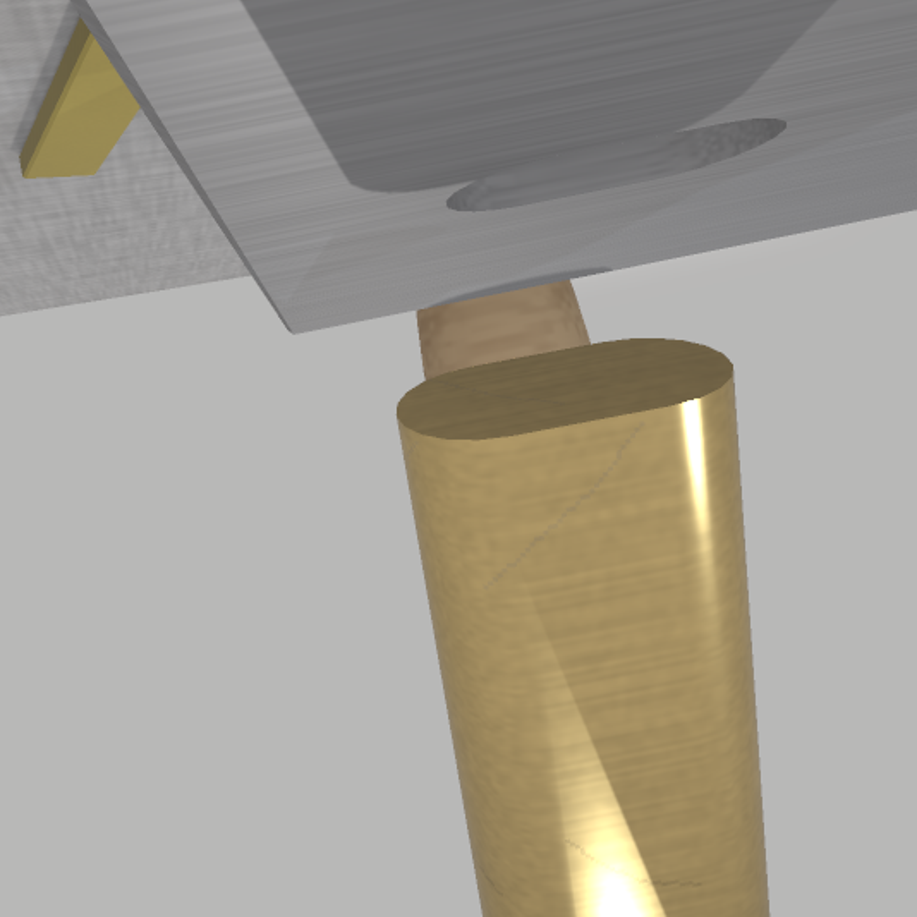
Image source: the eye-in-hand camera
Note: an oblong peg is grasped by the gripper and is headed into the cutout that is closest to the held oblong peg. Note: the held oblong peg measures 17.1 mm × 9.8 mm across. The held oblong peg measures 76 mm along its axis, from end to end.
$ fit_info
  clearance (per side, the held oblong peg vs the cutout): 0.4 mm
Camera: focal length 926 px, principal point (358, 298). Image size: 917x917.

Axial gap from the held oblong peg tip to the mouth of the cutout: 10 mm
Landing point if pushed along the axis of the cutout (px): (515, 187)
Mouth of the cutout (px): (612, 168)

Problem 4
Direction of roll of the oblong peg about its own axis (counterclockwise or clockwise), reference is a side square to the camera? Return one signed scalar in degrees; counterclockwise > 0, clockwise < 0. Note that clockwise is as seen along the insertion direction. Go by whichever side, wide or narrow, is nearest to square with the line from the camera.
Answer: -14

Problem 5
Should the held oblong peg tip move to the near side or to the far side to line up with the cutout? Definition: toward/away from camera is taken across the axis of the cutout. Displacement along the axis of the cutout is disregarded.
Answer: Far side
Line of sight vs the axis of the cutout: 79 degrees

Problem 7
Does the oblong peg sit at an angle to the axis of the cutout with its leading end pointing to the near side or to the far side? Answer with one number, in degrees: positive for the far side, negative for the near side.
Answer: -21

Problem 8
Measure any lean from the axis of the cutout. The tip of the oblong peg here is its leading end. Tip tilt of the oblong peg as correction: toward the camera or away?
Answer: As correction, the tip should be tilted 21° away from the camera.
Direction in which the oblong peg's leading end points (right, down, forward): [-0.17, -0.95, -0.26]
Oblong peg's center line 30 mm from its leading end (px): (616, 851)
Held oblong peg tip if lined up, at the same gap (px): (659, 364)

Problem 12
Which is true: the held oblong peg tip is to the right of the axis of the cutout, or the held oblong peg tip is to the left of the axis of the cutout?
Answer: Left

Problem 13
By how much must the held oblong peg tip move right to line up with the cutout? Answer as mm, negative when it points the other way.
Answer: +5
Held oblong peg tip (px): (560, 384)
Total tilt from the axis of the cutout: 22 degrees
